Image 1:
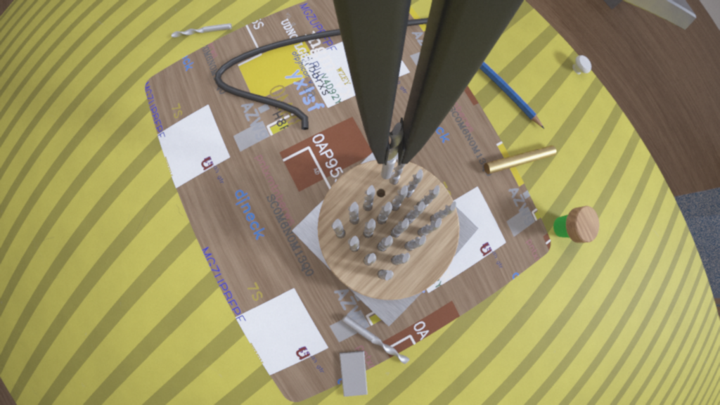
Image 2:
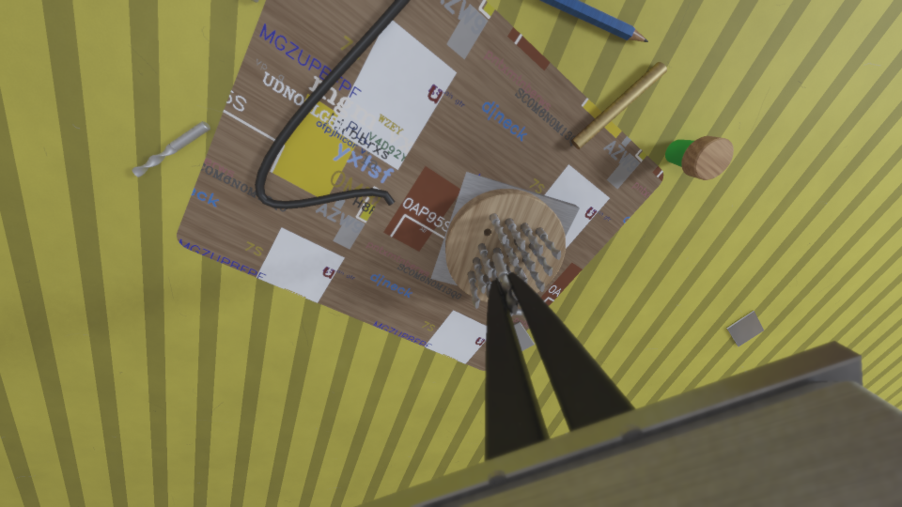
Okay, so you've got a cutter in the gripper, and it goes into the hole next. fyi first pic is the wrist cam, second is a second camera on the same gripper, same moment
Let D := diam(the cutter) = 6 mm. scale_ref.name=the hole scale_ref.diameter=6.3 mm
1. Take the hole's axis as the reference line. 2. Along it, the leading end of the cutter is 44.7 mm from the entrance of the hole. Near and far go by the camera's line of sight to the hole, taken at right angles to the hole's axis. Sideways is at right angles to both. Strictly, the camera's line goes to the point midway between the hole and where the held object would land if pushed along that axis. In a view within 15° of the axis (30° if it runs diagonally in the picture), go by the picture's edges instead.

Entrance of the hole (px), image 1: [381, 193]
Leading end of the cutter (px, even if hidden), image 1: [386, 174]
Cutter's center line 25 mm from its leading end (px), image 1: [389, 160]
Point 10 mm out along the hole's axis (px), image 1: [382, 189]
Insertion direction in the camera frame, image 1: [0.00, 0.22, 0.98]
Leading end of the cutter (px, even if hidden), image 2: [496, 256]
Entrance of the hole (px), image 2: [487, 232]
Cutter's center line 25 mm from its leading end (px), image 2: [502, 274]
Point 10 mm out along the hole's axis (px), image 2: [489, 237]
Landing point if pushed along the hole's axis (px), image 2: [487, 232]
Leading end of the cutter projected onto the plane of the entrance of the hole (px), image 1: [380, 193]
